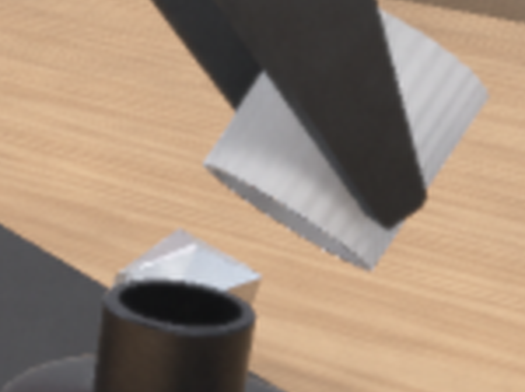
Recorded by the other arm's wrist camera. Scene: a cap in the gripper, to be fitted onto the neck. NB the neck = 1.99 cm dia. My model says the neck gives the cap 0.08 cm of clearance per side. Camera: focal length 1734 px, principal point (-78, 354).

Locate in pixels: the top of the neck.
(180, 304)
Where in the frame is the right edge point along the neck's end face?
(257, 315)
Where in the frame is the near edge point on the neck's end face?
(174, 330)
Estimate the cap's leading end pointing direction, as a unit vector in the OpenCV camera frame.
[-0.54, 0.84, 0.08]
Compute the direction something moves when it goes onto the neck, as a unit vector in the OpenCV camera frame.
[-0.08, 0.92, 0.38]
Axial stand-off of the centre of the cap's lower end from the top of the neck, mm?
12.7 mm
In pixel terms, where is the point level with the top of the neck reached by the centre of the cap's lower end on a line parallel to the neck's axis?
(271, 310)
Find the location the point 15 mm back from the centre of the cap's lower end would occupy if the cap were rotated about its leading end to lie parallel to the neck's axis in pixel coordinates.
(305, 102)
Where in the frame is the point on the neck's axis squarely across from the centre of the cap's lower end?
(193, 210)
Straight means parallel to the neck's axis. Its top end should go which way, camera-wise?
Toward the camera.
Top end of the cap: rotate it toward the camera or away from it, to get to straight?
Toward
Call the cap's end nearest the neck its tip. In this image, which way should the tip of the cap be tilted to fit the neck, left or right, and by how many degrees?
Right, 25 degrees
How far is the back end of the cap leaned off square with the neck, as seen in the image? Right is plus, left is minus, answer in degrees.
25°
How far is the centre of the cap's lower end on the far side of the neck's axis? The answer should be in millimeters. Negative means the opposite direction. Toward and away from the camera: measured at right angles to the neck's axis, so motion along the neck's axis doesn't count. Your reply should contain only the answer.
+2.7
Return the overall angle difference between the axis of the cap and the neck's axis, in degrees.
32
